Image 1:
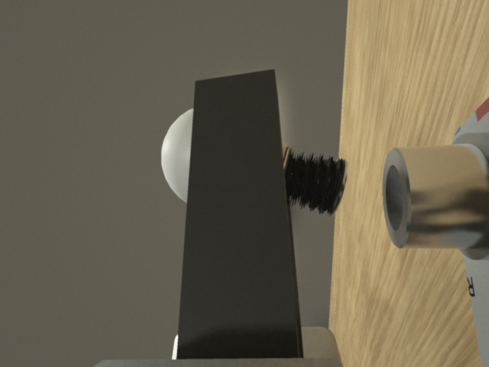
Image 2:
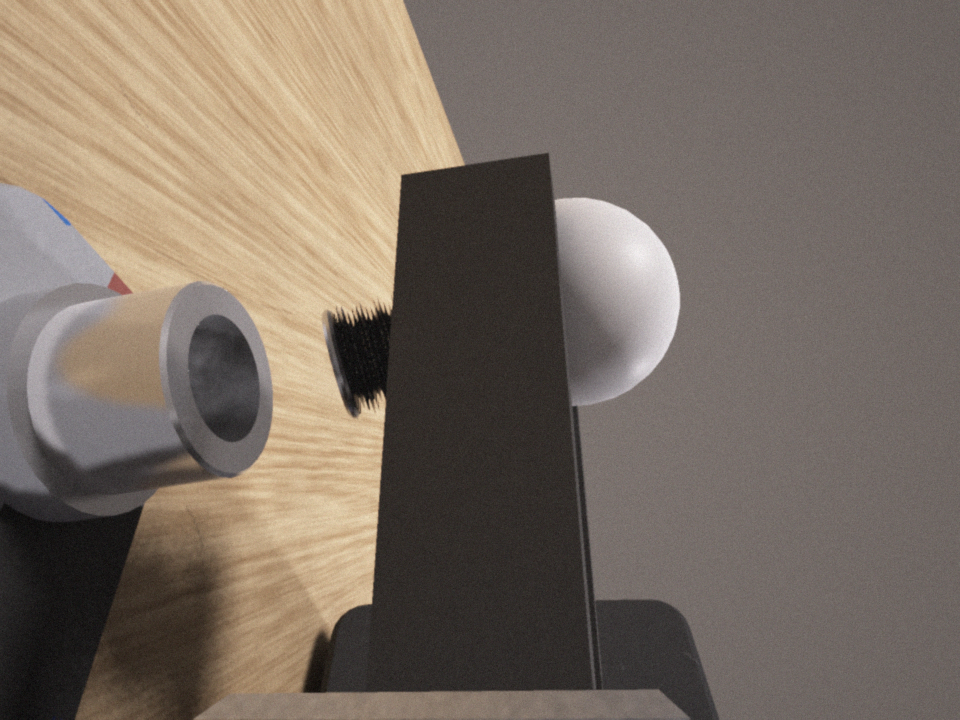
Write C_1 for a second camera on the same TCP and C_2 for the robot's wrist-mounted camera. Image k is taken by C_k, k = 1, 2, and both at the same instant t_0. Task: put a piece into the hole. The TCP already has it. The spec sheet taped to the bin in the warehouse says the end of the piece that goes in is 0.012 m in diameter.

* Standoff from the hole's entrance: 10.3 mm
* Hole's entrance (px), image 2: (227, 378)
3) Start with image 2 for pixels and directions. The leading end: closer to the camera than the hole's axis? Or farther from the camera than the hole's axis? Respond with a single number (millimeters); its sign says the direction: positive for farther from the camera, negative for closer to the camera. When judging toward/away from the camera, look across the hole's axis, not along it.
+2.9
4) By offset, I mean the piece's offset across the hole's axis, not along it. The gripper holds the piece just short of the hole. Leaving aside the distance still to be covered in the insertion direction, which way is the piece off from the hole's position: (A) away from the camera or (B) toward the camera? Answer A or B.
A
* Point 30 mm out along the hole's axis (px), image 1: (243, 200)
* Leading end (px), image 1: (339, 188)
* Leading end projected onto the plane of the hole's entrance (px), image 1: (395, 186)
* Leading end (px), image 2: (336, 365)
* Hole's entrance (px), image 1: (393, 197)
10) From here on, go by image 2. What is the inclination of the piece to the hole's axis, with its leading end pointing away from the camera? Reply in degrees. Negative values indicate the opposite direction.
-15.5
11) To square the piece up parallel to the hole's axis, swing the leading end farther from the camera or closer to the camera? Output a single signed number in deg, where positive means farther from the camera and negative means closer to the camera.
+15.5
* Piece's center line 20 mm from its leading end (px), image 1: (241, 164)
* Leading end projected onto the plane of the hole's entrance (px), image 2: (242, 381)
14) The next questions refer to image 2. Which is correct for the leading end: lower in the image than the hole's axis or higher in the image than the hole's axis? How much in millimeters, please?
0.6 mm lower
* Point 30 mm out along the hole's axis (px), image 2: (525, 328)
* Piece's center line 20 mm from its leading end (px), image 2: (522, 316)
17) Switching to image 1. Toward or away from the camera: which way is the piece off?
Toward the camera
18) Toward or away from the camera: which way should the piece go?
Away from the camera
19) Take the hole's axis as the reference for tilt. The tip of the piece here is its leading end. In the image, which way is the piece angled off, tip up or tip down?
Tip down
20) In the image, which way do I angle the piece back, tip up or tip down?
Tip up
